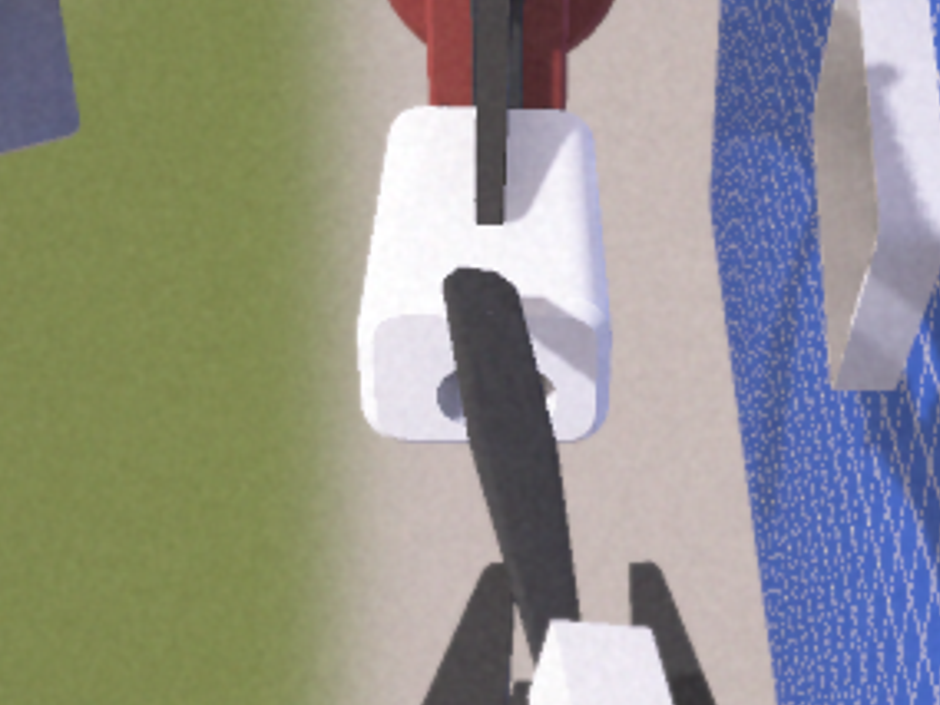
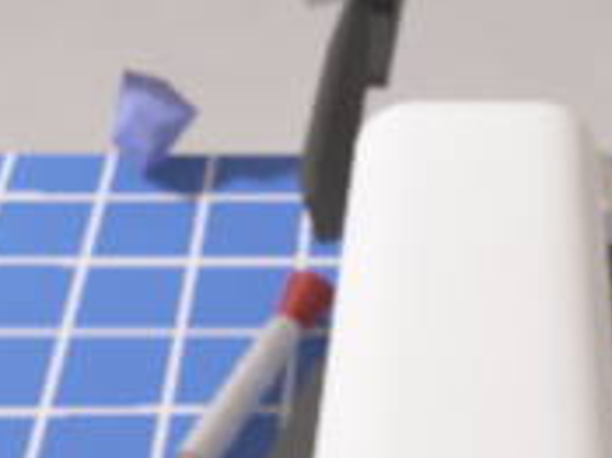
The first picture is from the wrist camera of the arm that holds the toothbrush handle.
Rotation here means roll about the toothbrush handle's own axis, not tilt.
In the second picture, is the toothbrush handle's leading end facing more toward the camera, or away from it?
toward
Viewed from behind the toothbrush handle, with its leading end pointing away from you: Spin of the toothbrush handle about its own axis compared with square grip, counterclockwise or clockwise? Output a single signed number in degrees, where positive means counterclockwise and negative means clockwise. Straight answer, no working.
-15
